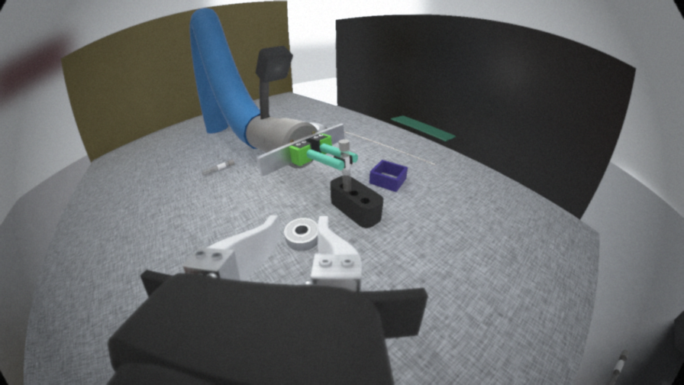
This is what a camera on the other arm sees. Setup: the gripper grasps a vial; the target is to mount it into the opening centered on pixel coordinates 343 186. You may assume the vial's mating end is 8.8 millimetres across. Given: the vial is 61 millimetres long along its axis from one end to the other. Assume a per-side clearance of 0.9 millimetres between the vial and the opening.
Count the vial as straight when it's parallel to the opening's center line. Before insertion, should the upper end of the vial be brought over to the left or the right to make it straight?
right
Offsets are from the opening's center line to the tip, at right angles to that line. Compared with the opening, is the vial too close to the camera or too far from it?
Too close
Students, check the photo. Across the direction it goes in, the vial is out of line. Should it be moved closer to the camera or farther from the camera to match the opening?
Farther
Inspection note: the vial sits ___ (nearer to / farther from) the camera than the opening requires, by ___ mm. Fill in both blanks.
Nearer to, 11 mm
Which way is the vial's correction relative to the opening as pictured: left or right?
Left
